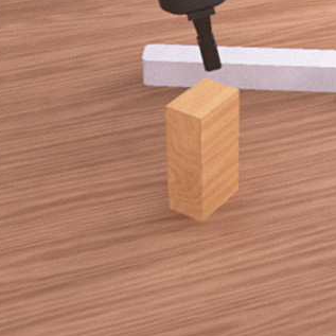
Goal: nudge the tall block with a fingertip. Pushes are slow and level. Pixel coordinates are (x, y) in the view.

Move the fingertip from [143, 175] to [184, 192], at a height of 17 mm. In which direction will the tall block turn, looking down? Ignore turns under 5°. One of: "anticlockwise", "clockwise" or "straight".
anticlockwise
